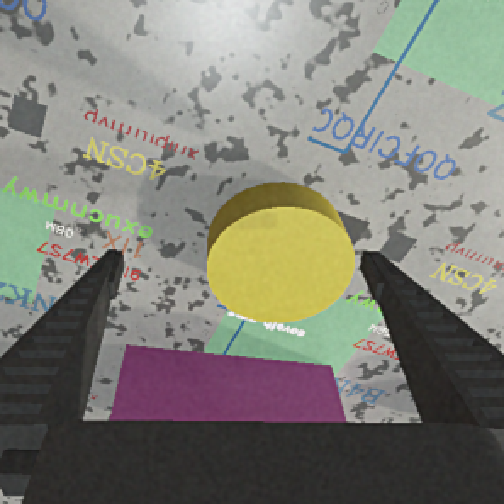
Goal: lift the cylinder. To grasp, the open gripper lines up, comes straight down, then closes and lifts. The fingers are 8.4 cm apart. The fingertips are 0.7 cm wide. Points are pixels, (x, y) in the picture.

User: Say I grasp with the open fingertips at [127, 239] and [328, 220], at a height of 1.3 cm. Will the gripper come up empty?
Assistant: Yes.
